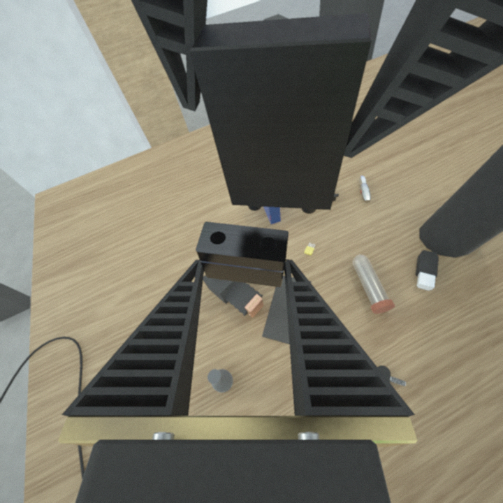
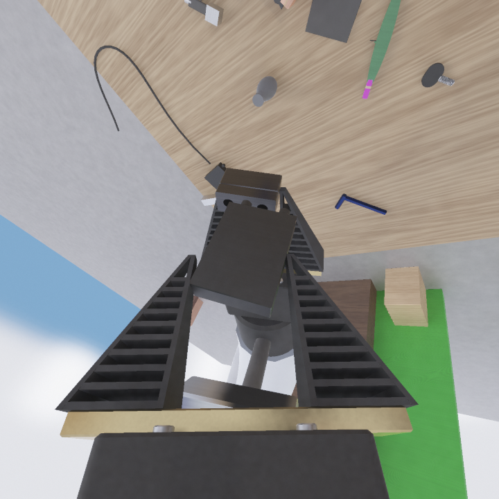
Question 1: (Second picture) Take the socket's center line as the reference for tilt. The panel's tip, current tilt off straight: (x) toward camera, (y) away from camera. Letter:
x
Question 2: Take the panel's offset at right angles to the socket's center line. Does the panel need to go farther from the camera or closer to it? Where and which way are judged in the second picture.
Farther from the camera, by 13.4 mm.
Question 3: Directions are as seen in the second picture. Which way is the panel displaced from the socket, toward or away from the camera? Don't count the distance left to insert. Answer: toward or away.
toward
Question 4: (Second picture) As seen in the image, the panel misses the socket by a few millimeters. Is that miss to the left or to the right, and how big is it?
To the right, 10.9 mm
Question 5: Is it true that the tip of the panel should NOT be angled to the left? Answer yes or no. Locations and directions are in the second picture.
no
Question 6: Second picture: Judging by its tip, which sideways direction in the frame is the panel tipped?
Right
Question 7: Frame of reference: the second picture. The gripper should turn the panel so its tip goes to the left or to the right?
So the tip goes to the left.
